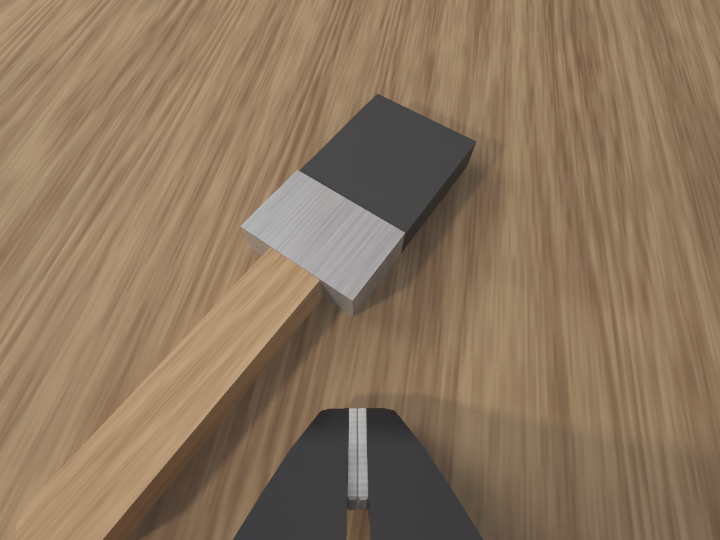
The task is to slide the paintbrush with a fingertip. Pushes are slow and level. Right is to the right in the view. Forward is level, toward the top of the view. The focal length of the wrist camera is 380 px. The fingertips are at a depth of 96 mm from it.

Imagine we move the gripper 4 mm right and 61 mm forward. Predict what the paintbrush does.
It slides, and turns counterclockwise by about 15° (seen from above).

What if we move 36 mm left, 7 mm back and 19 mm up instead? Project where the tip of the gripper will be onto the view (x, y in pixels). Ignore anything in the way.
(176, 438)
